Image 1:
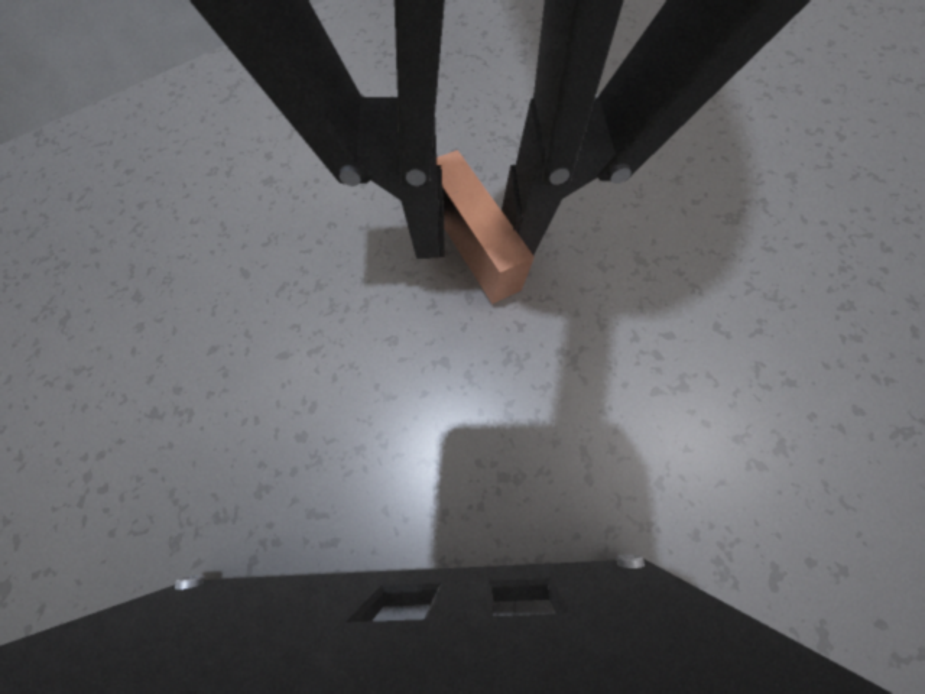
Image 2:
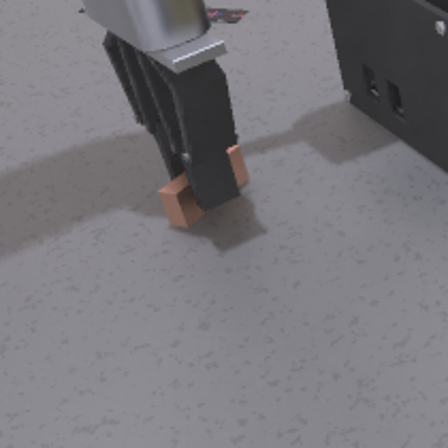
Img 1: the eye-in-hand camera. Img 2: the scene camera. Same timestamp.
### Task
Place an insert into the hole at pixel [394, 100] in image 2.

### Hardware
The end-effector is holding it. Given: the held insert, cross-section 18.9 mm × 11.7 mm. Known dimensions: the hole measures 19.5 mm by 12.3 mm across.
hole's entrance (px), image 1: (400, 599)
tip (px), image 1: (511, 282)
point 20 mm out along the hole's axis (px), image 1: (400, 492)
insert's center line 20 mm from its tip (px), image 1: (480, 235)
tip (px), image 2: (235, 160)
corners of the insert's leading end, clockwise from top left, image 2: (221, 143), (239, 145), (249, 177), (232, 175)
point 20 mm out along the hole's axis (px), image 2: (361, 115)
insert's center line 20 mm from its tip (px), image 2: (210, 180)
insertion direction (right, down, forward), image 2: [0.79, -0.41, 0.45]
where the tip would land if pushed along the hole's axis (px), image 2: (367, 102)
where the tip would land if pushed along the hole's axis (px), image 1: (547, 573)
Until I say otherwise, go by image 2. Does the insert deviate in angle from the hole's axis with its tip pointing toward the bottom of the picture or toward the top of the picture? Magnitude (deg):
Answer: 11.4° up
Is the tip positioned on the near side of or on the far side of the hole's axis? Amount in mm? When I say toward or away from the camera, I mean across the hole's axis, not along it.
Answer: 34.3 mm to the far side
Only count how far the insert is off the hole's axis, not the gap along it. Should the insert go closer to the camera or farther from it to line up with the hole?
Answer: Closer
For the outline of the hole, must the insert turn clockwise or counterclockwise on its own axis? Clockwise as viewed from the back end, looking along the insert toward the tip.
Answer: clockwise
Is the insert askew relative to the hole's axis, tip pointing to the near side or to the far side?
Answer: far side
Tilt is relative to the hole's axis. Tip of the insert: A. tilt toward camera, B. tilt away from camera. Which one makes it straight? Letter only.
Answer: A
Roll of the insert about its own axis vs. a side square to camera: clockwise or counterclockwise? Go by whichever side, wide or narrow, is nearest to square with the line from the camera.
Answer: clockwise
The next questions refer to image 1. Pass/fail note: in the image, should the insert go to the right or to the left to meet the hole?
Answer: To the left
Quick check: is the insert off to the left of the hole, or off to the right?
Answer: It's off to the right.
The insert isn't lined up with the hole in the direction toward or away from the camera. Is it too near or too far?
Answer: Too far
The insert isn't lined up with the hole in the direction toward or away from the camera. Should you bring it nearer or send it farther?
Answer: Nearer
